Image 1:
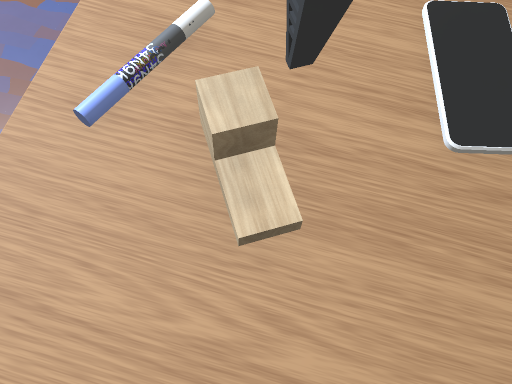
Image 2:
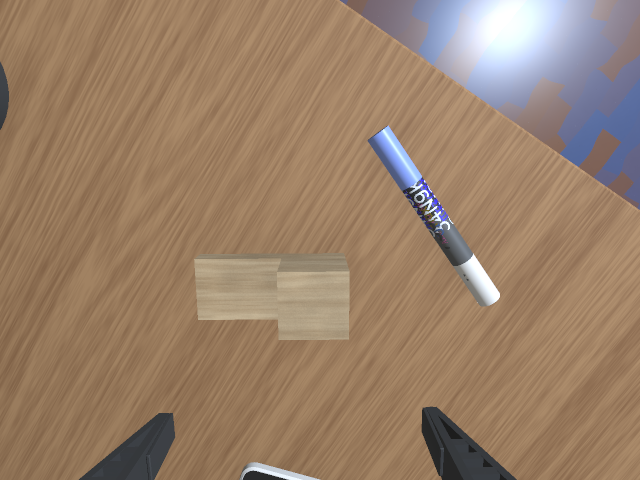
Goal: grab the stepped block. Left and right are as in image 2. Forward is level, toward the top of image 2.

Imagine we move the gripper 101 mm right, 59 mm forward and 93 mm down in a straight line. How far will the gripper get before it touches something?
All the way
